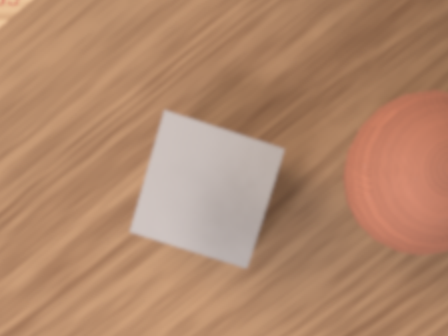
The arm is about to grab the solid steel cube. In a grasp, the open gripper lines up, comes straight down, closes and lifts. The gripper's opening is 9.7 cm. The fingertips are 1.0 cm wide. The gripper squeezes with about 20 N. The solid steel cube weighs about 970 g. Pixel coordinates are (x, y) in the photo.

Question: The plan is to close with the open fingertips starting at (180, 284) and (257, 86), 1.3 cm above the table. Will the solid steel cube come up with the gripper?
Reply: Yes.
